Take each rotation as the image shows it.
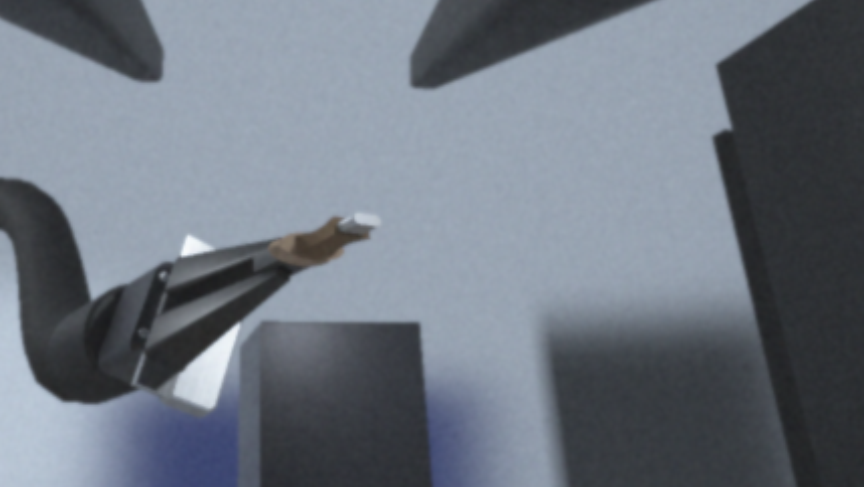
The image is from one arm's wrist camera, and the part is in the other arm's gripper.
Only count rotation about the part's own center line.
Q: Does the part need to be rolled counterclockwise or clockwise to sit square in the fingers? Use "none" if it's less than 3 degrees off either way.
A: clockwise
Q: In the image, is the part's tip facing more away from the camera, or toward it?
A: toward
